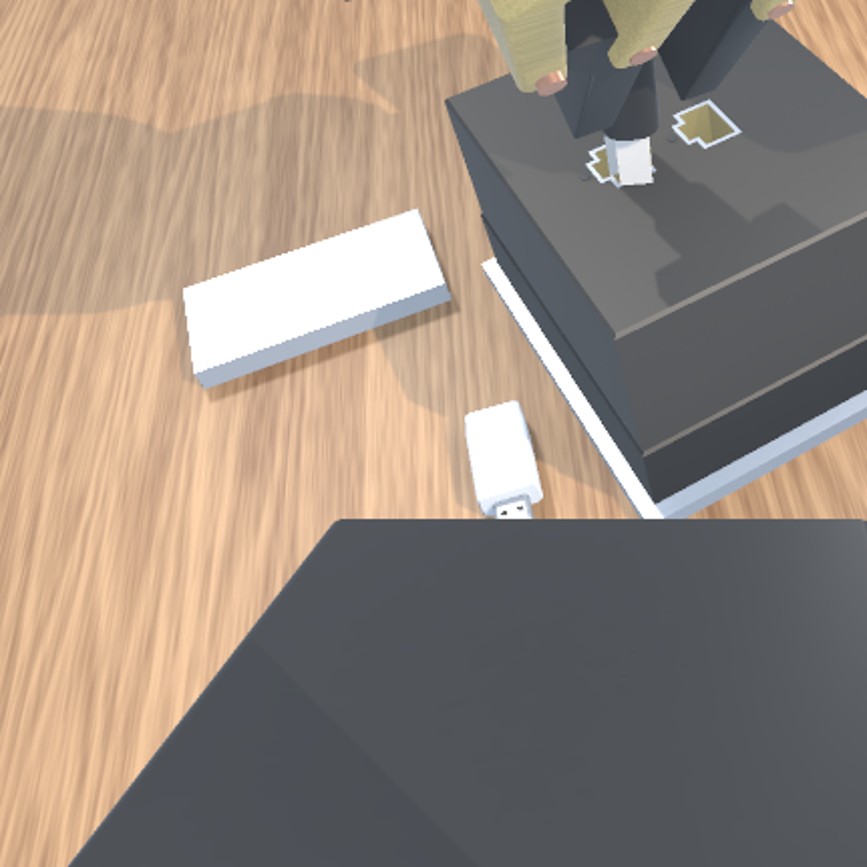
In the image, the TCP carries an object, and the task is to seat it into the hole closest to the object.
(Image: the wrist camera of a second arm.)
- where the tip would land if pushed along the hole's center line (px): (636, 168)
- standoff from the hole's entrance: 1.1 mm
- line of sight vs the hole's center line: 50.9°

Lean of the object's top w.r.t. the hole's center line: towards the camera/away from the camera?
towards

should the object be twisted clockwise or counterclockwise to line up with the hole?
counterclockwise

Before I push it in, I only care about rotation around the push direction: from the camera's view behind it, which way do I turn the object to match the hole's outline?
Counterclockwise
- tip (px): (635, 165)
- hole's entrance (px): (621, 161)
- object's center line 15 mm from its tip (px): (629, 112)

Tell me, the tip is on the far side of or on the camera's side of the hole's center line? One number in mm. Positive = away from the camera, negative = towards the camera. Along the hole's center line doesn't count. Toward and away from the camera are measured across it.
-3.4
